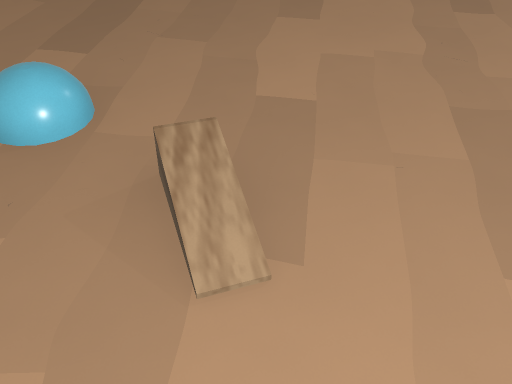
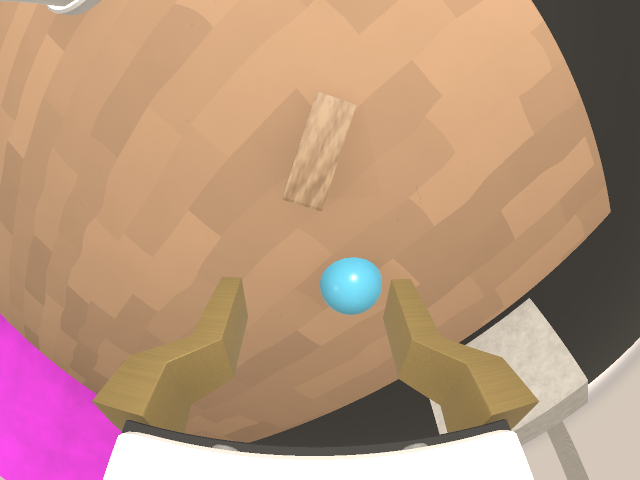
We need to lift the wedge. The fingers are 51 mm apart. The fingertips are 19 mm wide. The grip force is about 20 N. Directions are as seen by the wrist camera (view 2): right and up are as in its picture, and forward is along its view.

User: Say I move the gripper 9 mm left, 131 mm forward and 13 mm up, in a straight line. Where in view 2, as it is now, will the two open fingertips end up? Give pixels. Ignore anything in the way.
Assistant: (275, 250) and (339, 251)

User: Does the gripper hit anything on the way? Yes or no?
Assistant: No

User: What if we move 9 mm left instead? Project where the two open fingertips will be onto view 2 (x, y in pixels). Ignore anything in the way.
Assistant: (221, 297) and (362, 300)

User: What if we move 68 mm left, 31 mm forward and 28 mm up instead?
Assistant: (137, 226) and (226, 226)

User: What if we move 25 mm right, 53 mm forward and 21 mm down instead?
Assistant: (316, 317) and (407, 316)

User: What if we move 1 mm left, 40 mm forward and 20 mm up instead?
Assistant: (262, 242) and (367, 244)

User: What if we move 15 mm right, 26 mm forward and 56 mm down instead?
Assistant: (295, 399) and (398, 395)

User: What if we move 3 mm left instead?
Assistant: (237, 298) and (379, 300)

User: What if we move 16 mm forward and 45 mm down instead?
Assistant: (259, 388) and (373, 388)

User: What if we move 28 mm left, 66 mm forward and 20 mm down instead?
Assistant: (229, 307) and (313, 310)
